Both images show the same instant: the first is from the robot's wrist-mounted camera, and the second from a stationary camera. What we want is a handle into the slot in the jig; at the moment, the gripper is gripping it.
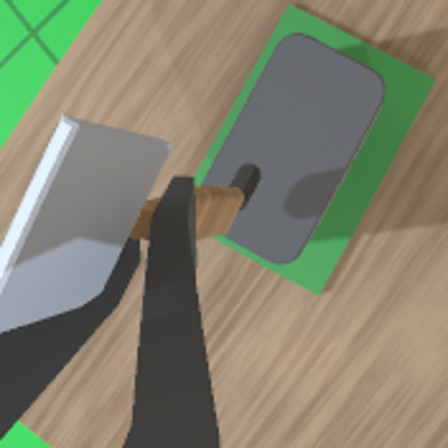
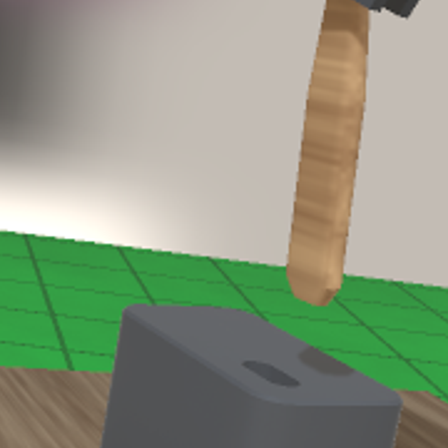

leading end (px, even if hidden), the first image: (230,210)
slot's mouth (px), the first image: (242,187)
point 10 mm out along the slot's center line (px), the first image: (236,188)
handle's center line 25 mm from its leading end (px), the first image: (207,213)
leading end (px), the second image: (310,300)
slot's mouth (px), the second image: (270,373)
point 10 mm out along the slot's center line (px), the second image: (279,325)
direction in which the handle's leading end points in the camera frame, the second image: [-0.07, 0.98, 0.19]
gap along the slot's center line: 16.7 mm
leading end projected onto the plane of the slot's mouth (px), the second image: (294,382)
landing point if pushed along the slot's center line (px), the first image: (240,206)
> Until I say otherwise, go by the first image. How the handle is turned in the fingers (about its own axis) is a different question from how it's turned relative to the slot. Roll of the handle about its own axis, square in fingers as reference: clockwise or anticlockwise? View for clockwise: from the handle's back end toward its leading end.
clockwise
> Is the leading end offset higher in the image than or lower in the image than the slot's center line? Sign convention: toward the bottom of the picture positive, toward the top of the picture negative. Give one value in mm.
5.5
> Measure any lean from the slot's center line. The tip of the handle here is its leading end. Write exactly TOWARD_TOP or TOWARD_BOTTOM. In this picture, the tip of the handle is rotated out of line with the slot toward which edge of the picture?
TOWARD_BOTTOM
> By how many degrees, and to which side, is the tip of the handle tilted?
2° to the right
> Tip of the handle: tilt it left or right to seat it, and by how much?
Left by 2°
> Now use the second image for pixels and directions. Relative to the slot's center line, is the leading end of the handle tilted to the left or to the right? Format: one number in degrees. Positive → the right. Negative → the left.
4
